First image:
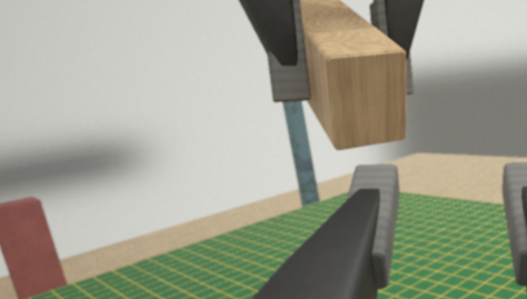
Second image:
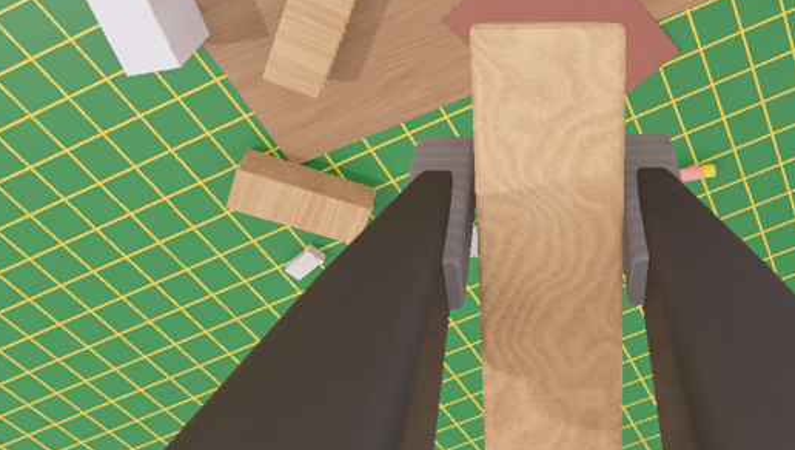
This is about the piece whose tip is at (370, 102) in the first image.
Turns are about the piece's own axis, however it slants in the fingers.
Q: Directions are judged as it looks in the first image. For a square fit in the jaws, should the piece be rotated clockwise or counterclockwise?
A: clockwise
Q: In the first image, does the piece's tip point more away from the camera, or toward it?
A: toward
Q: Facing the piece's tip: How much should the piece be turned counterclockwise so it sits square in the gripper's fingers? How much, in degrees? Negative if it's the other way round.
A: -4
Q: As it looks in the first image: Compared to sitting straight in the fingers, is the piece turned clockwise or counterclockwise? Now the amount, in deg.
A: 4° counterclockwise
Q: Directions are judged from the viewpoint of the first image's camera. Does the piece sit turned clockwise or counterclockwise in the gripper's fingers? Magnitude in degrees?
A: 4° counterclockwise
